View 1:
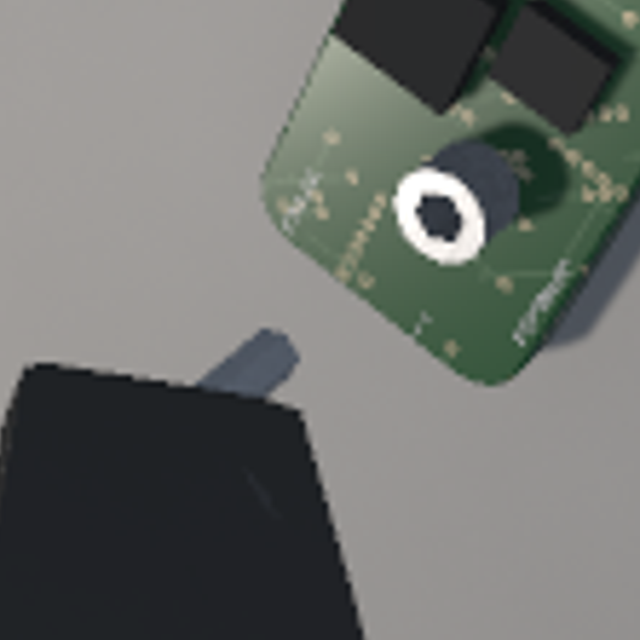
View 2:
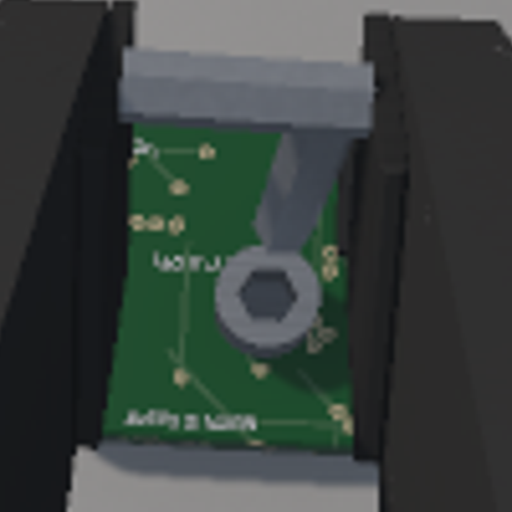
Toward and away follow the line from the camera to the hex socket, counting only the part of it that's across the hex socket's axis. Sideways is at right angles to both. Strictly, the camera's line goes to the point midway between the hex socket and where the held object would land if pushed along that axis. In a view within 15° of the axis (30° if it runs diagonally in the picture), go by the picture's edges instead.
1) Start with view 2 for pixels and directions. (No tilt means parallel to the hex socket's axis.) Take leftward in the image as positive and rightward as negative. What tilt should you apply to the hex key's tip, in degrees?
-1.6°
